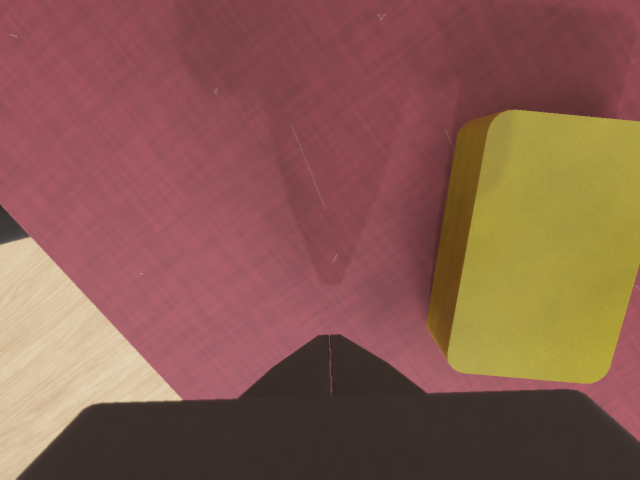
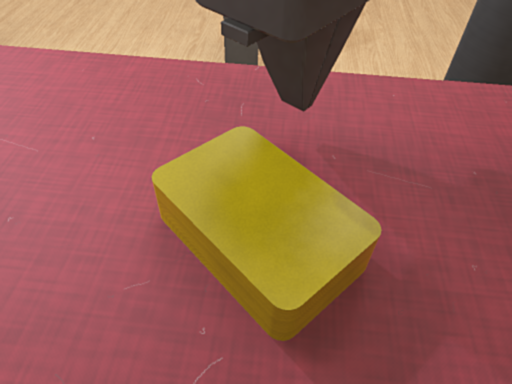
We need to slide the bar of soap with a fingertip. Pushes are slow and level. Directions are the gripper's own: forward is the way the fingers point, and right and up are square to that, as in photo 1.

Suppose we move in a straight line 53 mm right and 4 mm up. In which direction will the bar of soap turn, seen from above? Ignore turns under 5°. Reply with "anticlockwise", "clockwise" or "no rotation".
anticlockwise

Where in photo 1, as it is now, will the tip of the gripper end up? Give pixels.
[480, 339]

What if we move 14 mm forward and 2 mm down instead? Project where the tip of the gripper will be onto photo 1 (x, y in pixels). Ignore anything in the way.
[329, 338]
